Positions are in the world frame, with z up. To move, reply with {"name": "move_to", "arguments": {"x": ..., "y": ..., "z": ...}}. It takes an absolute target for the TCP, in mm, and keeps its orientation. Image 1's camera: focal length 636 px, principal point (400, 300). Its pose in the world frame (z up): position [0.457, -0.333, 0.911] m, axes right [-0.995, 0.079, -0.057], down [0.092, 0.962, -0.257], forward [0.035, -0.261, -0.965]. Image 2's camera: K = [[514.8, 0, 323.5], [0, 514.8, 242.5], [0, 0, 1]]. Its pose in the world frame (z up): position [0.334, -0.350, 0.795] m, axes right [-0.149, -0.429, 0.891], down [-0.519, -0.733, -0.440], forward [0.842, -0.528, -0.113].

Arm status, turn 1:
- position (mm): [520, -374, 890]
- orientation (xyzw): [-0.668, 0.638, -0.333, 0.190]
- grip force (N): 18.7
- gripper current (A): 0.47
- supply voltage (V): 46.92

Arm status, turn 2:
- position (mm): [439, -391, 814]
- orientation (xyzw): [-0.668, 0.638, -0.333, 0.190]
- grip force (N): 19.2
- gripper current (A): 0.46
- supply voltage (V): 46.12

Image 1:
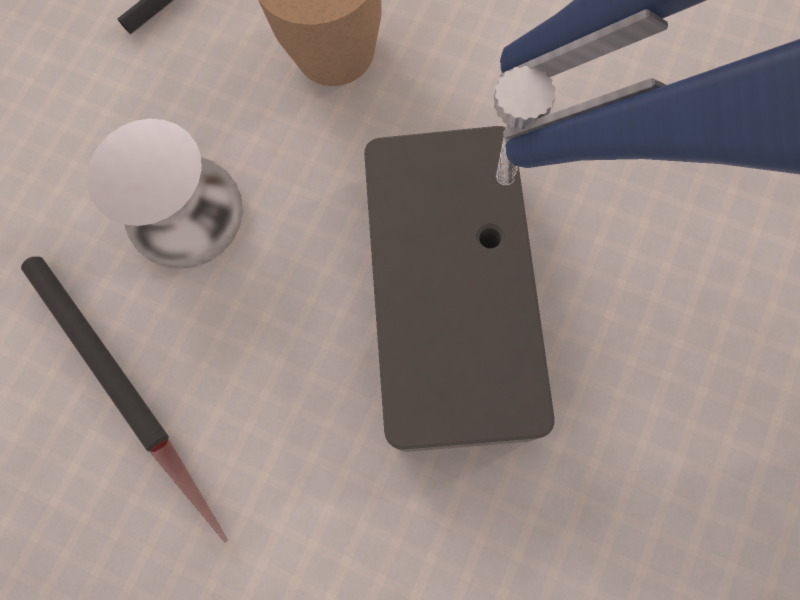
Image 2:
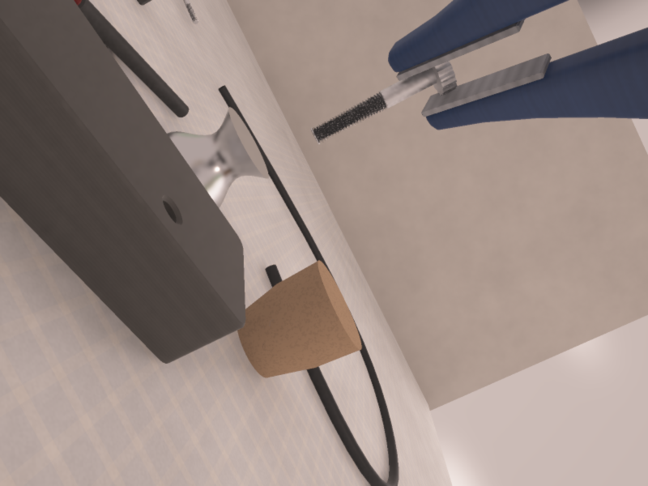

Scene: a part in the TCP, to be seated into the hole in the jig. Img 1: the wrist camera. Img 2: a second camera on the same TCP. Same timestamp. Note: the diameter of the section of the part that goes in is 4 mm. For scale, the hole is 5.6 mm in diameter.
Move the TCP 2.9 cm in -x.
{"name": "move_to", "arguments": {"x": 410, "y": -391, "z": 814}}
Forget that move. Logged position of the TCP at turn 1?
[520, -374, 890]
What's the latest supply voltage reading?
46.12 V
